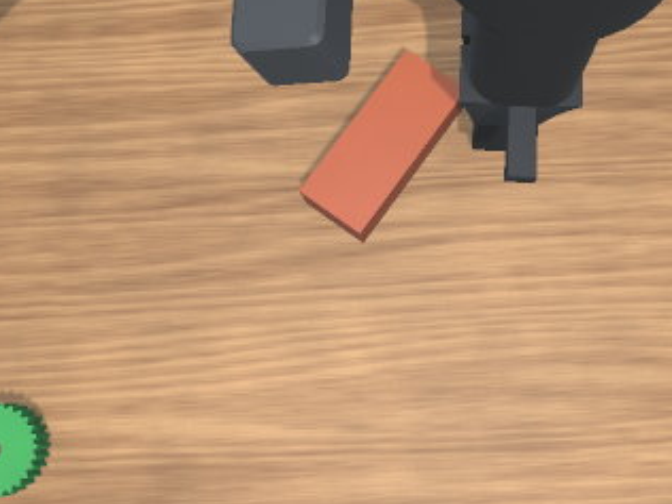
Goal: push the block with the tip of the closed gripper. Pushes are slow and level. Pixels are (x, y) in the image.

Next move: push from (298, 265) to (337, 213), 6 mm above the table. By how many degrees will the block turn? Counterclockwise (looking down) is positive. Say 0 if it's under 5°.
0
